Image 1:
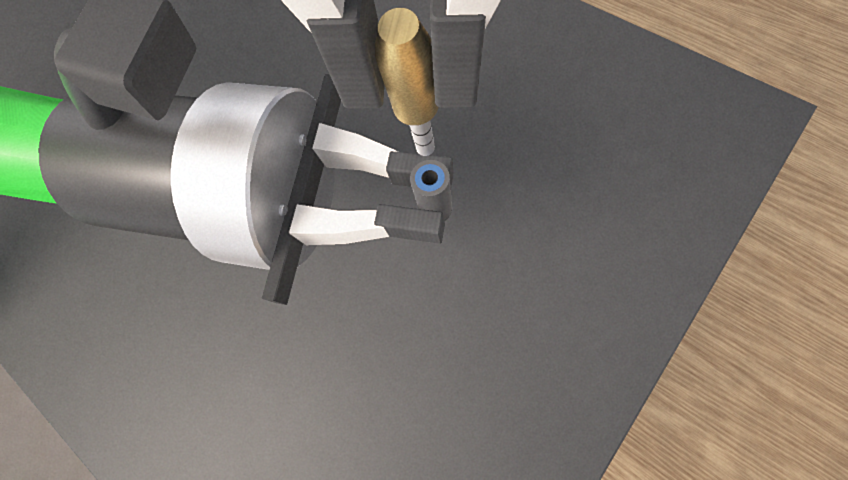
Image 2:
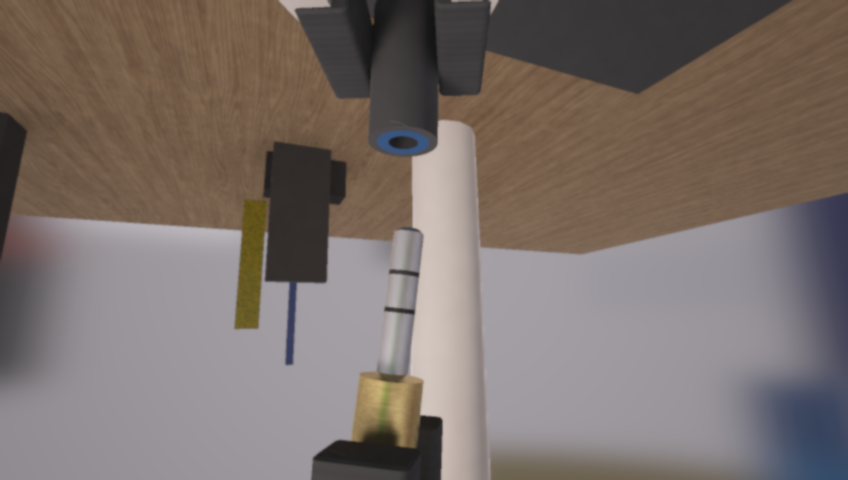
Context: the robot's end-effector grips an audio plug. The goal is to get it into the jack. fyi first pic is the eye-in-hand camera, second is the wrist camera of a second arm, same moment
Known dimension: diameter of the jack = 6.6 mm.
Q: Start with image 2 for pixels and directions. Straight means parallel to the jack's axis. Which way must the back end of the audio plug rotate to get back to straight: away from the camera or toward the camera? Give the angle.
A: Toward the camera, 2°
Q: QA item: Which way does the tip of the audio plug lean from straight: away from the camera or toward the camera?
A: The tip leans 2° toward the camera.
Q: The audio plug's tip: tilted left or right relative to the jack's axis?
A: Right
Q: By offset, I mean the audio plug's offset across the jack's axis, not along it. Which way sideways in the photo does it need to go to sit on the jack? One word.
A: left
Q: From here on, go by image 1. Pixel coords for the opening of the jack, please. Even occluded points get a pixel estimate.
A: (429,177)
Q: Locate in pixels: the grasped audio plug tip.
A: (425,148)
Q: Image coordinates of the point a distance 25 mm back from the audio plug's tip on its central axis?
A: (417,112)
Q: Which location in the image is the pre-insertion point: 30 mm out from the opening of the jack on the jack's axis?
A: (421,137)
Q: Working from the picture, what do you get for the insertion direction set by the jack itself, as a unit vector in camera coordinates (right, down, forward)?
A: [0.10, 0.28, 0.95]
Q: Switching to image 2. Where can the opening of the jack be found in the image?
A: (403,142)
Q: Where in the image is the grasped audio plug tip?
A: (409,229)
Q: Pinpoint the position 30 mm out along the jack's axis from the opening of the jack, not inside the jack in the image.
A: (399,278)
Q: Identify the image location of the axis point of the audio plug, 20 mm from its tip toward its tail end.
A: (398,325)
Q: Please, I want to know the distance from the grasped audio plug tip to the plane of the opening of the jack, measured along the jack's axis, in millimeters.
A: 19.7
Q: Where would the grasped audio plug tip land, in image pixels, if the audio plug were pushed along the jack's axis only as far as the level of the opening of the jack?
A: (411,142)
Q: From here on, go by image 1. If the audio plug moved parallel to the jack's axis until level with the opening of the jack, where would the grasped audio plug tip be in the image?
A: (430,173)
